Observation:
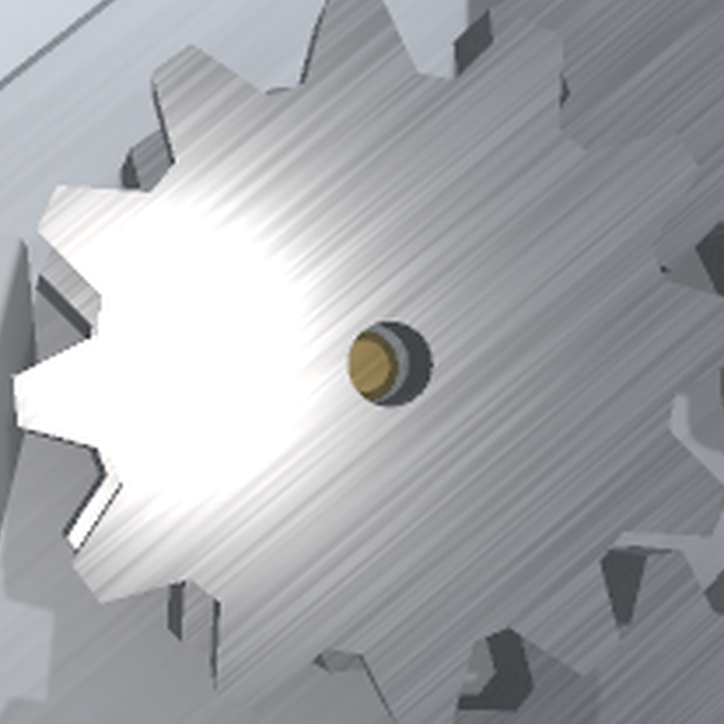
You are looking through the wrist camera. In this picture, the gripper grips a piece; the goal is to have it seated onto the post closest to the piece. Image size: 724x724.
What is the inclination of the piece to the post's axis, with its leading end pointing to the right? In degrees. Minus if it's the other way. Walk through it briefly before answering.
Leading end at [369, 363]
10 mm back along its center line: [381, 363]
If it were straight, that would be at [391, 357]
The difference has a component of 9.9 px to the left
At about 13.2 px/mm, that's 9.9 / 13.2 = 0.8 mm
Its back end leans asin(0.8 / 10) = 5° that way, so its leading end points to the right
=> +5

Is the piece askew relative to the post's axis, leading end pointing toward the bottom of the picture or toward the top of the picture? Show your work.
Leading end at [369, 363]
10 mm back along its center line: [381, 363]
If it were straight, that would be at [391, 357]
The difference has a component of 6.7 px toward the bottom of the picture
At about 13.38 px/mm, that's 6.7 / 13.38 = 0.5 mm
Its back end leans asin(0.5 / 10) = 3° that way, so its leading end points toward the top of the picture
=> Up

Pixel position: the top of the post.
[363, 366]

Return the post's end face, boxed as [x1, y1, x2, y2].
[338, 340, 389, 391]

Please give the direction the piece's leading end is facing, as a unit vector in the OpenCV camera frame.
[-0.11, -0.03, 0.99]

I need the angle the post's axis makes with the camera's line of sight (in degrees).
10 degrees

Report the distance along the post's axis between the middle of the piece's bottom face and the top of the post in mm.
Can't tell exactly when looking along the axis: probably 0 to 17 mm. A look from the side would help.

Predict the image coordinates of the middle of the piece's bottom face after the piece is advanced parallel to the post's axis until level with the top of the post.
[364, 365]

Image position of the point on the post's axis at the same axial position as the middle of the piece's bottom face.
[369, 364]

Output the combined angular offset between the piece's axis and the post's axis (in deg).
5 degrees
